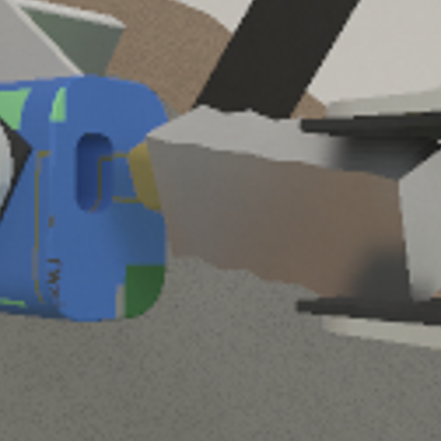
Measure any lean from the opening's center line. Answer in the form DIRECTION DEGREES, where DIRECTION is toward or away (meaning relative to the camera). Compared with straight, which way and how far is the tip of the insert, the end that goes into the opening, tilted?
away 2
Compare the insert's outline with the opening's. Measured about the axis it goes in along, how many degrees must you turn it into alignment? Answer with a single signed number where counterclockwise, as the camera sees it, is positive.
-26 degrees
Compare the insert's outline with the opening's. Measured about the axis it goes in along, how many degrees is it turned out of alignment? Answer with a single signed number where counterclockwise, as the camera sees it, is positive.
+26 degrees
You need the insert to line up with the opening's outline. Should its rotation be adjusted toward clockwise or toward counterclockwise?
It should be adjusted toward clockwise.
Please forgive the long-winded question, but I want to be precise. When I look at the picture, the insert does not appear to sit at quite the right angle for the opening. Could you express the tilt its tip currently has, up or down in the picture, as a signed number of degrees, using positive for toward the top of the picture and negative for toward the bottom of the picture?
+8°
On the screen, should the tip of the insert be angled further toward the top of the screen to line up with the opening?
No
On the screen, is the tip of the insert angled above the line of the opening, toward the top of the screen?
Yes
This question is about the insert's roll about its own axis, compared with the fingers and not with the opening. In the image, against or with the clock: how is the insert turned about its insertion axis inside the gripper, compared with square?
against the clock
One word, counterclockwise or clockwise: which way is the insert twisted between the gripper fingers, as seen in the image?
counterclockwise
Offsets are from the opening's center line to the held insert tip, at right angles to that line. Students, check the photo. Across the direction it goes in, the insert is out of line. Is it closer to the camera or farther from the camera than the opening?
Farther
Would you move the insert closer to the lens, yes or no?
Yes
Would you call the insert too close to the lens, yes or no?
No
